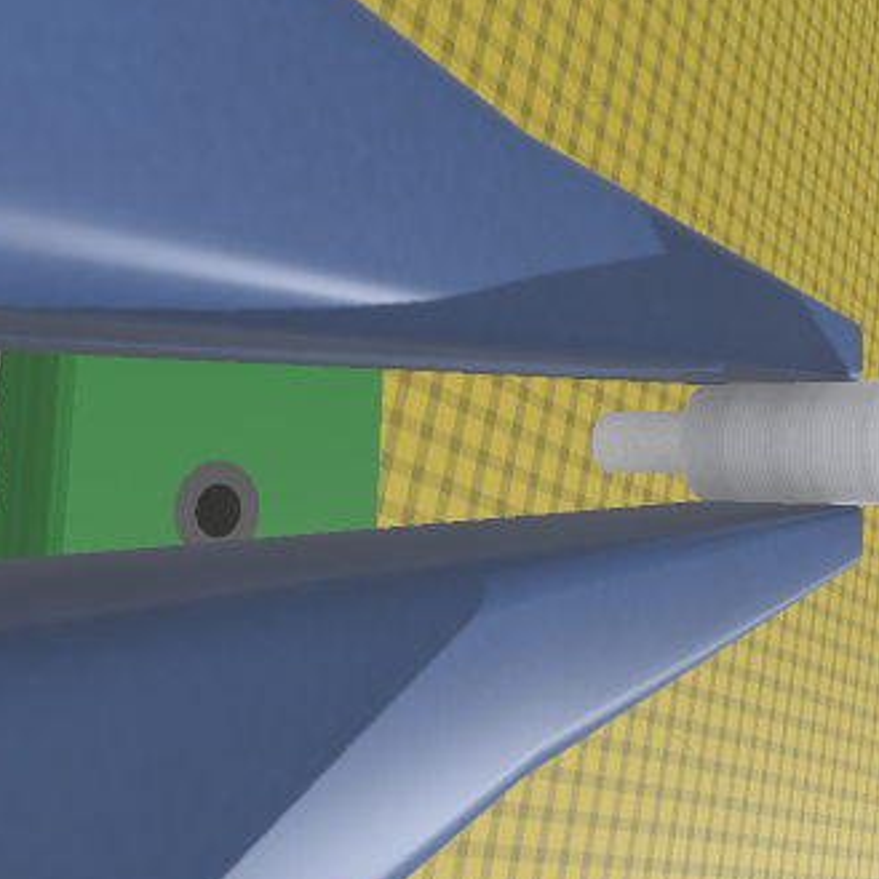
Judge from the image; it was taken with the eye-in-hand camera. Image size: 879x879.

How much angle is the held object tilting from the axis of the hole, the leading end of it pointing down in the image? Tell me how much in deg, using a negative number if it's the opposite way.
-1
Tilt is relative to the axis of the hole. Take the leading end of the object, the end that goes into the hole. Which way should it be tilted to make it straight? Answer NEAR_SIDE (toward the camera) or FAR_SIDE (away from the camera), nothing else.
FAR_SIDE
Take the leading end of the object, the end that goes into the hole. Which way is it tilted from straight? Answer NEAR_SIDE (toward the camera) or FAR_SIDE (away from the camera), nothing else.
NEAR_SIDE
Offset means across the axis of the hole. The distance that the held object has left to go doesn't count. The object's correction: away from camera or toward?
Away from the camera.
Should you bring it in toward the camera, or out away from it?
Out away from it
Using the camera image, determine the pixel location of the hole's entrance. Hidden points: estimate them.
(218, 510)
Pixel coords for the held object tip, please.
(602, 442)
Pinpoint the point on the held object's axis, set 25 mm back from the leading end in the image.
(858, 443)
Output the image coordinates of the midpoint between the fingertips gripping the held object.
(790, 442)
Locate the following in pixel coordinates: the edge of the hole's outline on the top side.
(218, 483)
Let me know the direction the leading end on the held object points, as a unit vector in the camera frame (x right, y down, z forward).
[-0.88, 0.01, 0.47]
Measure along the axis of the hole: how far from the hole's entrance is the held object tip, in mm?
60.7 mm
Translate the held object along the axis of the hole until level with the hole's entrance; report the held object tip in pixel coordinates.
(164, 451)
